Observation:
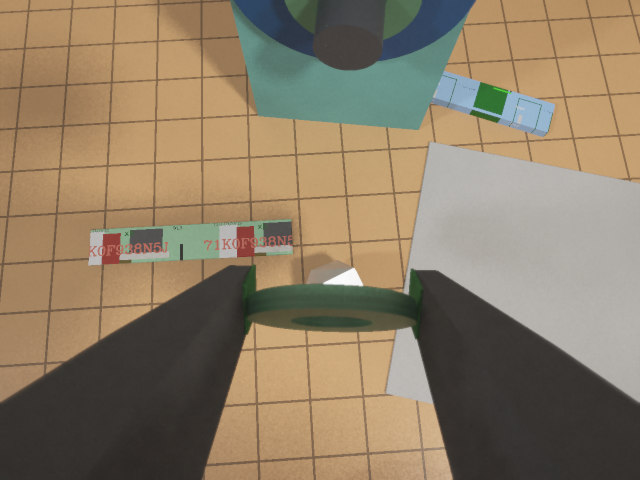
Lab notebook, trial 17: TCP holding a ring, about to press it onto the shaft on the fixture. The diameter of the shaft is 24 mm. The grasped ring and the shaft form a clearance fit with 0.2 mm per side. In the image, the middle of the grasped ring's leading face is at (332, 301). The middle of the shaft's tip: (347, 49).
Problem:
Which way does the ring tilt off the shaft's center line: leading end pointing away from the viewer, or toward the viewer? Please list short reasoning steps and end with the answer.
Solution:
If it were straight, the ring would be seen about 83° from end-on
It's seen about 80° from end-on
Its rear end leans 83 - 80 = 3° toward the viewer, so its leading end points away from the viewer
Final answer: away

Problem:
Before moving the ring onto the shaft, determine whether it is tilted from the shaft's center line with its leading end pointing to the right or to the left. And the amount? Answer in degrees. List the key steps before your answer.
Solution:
Leading end at (332, 301)
10 mm back along its center line: (331, 335)
If it were straight, that would be at (329, 335)
The difference has a component of 2.2 px to the right
At about 3.42 px/mm, that's 2.2 / 3.42 = 0.6 mm
Its rear end leans asin(0.6 / 10) = 3° that way, so its leading end points to the left
Final answer: left, 3°

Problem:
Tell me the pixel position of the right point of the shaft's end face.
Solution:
(382, 52)

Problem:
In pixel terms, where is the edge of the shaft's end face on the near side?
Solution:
(349, 25)

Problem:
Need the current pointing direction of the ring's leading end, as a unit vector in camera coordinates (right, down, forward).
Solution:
[0.03, -0.96, 0.29]

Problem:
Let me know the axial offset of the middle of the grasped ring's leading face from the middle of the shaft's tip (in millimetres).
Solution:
86.9 mm

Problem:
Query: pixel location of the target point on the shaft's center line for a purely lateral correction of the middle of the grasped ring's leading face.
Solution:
(324, 300)

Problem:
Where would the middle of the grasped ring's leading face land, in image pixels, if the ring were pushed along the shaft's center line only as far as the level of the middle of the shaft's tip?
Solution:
(354, 49)

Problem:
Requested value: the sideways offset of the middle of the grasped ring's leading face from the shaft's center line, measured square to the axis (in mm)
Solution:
2.4 mm
